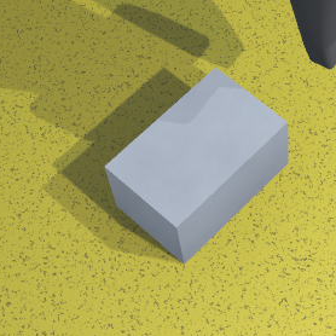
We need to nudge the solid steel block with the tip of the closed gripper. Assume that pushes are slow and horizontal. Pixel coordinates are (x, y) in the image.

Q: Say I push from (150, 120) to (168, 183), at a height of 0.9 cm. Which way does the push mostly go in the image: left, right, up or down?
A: down

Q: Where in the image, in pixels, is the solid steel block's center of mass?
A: (200, 164)

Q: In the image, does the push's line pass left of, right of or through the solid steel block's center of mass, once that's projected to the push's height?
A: Left of it

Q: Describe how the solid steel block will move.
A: It slides, and turns counterclockwise by about 15° (seen from above).
